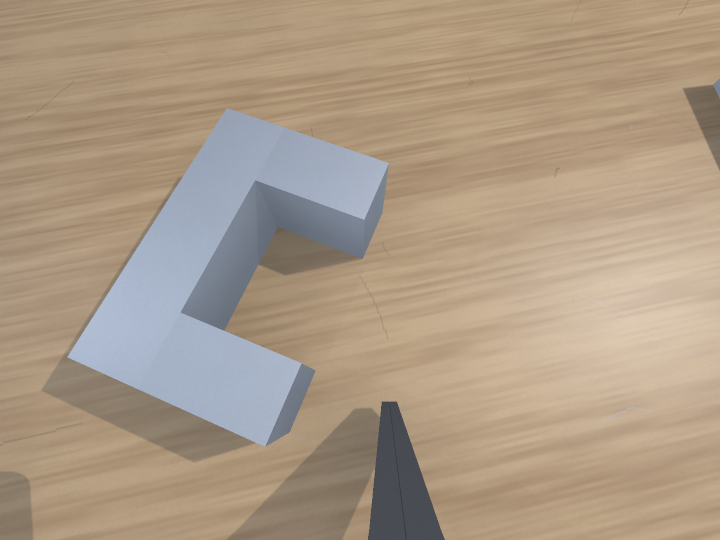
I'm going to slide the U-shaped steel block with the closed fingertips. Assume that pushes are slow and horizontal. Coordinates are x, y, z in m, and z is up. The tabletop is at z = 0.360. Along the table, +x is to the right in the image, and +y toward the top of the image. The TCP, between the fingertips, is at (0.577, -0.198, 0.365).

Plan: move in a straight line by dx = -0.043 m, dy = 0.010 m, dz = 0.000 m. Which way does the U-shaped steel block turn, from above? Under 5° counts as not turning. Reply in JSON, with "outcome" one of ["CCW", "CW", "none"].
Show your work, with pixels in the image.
The push goes from (388, 414) to (259, 383).
In the image, it goes mostly left.
The center of mass is at (244, 264). Projected to the push's height, it's at (254, 275).
The push's line passes below the center of mass.
Pushing left, below the center of mass, turns it clockwise.
Answer: {"outcome": "CW"}
